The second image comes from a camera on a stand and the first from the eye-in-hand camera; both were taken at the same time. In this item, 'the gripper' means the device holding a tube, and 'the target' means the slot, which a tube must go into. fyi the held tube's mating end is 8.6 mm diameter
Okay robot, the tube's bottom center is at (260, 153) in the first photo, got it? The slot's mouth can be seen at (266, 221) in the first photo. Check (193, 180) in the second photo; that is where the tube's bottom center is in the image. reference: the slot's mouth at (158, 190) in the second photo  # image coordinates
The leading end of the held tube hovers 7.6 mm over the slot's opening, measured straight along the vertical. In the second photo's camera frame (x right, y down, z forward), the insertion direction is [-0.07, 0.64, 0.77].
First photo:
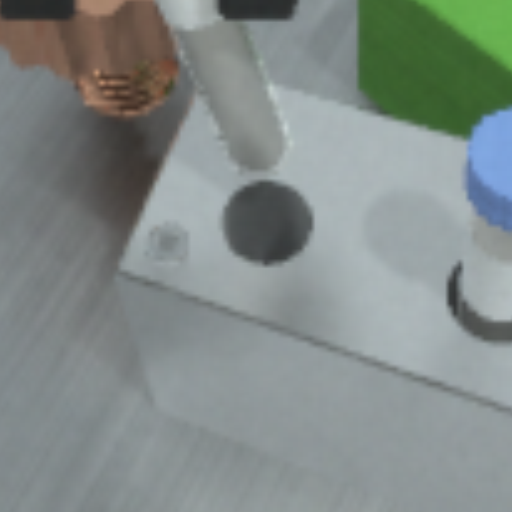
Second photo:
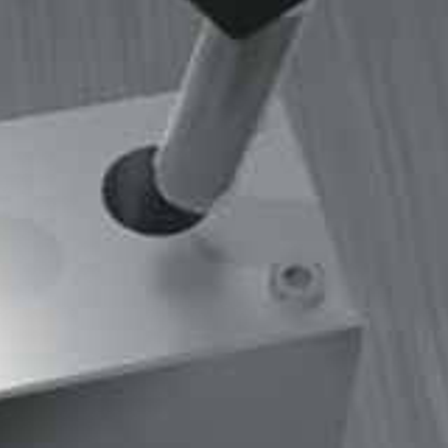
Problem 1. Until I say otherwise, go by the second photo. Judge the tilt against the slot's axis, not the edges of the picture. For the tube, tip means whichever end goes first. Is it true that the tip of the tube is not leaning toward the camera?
No

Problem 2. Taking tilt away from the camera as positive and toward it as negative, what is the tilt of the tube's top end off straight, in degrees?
+2°

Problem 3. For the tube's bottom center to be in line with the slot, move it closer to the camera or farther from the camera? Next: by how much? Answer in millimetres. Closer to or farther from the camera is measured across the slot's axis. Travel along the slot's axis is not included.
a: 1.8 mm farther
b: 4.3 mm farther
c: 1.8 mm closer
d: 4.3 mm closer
b
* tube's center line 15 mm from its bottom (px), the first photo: (230, 79)
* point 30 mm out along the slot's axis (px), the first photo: (252, 93)
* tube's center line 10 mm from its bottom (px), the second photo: (218, 117)
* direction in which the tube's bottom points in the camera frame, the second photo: [-0.27, 0.64, 0.72]
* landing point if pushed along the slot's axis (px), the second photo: (190, 225)
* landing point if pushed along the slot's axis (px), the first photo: (264, 183)

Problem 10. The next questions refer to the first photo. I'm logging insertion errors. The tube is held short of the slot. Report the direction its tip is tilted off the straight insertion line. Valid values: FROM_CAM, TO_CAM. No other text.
TO_CAM

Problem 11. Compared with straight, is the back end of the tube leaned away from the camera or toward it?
Away from the camera
